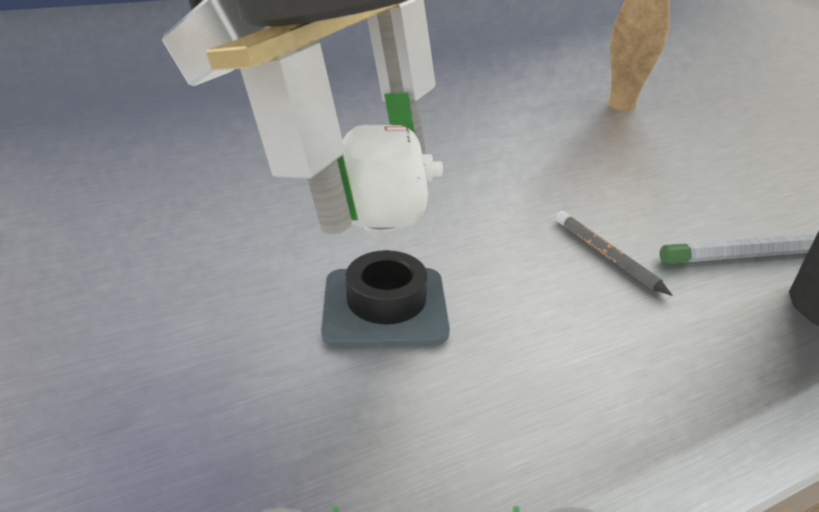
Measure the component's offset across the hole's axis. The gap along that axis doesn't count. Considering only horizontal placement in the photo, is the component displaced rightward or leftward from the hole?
It's displaced leftward.
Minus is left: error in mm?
-3 mm
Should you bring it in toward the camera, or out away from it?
In toward the camera
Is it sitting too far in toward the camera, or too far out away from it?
Too far out away from it
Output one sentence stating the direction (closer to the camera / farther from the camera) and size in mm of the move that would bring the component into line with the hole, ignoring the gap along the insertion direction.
Move it 3 mm closer to the camera.
